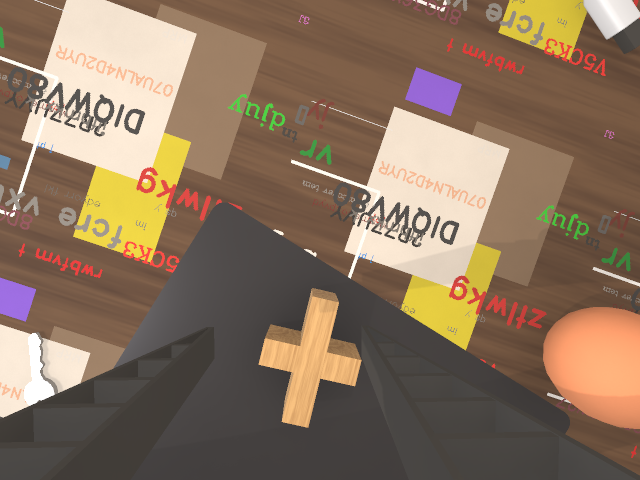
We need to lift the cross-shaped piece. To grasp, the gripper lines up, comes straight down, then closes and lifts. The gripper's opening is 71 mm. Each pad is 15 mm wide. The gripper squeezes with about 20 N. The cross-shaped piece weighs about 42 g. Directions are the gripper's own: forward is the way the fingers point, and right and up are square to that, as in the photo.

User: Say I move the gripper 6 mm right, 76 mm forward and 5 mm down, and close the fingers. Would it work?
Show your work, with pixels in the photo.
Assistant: Open fingertips: [253, 312] and [351, 311]
Their height above the table: 5 mm
Way in: clear.
The fingers overlap it by 25 mm from their tips.
Width at the pads: 17 mm
Once gripped, the pads press on it head-on.
Weight: about 42 g
Center of mass: [310, 353], 27 mm horizontally from the middle of where it's gripped
The pads can hold that.
Answer: Yes

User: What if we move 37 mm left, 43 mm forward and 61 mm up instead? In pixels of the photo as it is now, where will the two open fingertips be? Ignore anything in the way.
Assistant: [172, 217] and [290, 218]

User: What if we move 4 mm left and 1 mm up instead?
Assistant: [206, 340] and [353, 339]

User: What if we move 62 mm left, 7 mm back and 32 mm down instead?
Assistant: [72, 419] and [230, 416]
